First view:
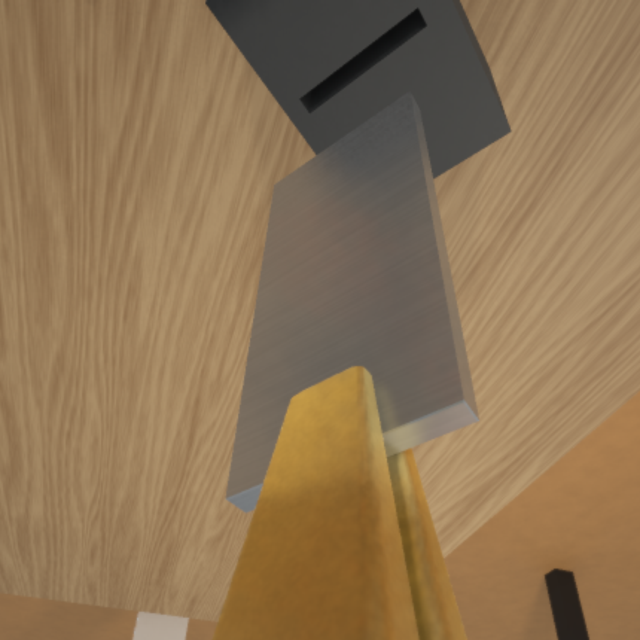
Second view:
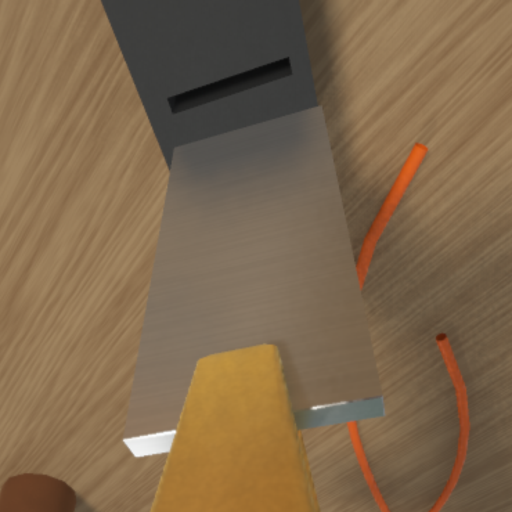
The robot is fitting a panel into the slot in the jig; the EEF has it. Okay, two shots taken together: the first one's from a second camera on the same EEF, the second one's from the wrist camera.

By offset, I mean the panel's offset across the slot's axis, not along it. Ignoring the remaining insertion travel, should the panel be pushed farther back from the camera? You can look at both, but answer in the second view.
Yes.
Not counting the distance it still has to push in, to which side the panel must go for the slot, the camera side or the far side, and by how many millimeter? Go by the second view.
To the far side, 1.5 mm.
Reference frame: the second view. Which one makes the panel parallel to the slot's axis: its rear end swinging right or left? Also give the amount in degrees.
right, 1°
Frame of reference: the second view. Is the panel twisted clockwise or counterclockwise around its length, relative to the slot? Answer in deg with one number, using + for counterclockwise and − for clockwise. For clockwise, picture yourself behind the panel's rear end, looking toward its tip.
-1
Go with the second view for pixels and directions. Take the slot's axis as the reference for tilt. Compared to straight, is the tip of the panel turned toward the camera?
Yes
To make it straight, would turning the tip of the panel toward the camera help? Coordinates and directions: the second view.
No
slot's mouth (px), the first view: (360,64)
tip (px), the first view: (343,148)
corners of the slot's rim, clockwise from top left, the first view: (299,99), (418,7), (427,25), (309,113)
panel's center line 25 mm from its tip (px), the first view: (343,206)
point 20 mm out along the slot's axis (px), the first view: (361,98)
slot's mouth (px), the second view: (228,86)
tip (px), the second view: (248,135)
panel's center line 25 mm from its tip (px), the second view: (248,189)
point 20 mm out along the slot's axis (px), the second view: (228,113)
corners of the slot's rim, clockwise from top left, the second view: (166,98), (288,56), (292,74), (172,114)
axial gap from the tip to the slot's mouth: 38.2 mm
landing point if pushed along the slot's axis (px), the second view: (245,80)
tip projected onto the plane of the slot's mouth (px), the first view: (344,76)
